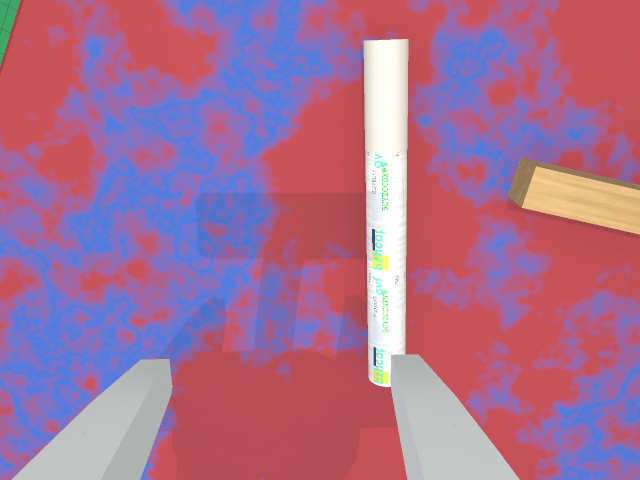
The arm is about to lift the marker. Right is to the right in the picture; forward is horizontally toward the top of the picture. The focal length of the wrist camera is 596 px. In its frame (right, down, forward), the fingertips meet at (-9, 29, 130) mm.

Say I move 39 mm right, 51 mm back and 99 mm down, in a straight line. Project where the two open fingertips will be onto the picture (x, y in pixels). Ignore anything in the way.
(336, 351) and (455, 349)

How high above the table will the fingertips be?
23 mm

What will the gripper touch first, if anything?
Nothing

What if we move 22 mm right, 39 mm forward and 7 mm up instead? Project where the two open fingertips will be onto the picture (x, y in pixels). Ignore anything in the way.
(262, 210) and (520, 204)

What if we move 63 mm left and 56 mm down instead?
(8, 275) and (164, 272)

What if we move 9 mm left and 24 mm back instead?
(138, 464) and (345, 461)

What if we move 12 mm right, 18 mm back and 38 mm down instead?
(248, 357) and (414, 354)

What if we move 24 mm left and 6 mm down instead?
(71, 358) and (281, 354)

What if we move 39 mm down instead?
(203, 298) and (375, 295)
